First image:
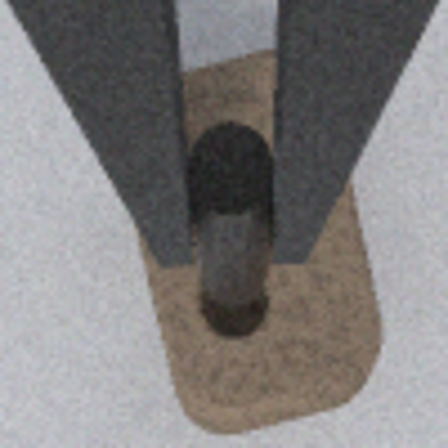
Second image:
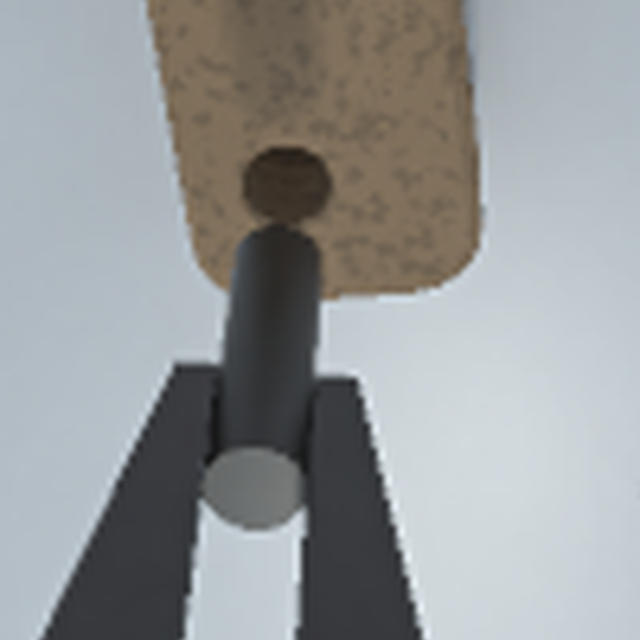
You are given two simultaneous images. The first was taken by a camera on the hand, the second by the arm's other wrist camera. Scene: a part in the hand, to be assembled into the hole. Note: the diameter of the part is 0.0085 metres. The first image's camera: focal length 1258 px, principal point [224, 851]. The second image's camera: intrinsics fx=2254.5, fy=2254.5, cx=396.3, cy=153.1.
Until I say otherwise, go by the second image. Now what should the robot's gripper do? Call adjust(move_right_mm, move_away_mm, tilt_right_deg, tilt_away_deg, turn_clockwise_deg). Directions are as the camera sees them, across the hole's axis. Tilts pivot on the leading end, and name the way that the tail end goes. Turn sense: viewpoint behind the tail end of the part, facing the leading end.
adjust(0.0, 0.2, 0, 0, 0)
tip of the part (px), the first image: [233, 270]
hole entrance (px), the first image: [234, 301]
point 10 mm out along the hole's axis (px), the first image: [234, 280]
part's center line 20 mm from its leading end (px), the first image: [232, 215]
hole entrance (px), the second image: [286, 188]
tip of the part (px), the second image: [278, 263]
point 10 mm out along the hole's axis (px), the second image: [281, 243]
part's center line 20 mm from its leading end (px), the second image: [265, 390]
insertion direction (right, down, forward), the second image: [0.01, -0.51, 0.86]
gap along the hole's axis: 13.6 mm
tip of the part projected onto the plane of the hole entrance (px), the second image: [286, 186]
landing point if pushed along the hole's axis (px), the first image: [234, 299]
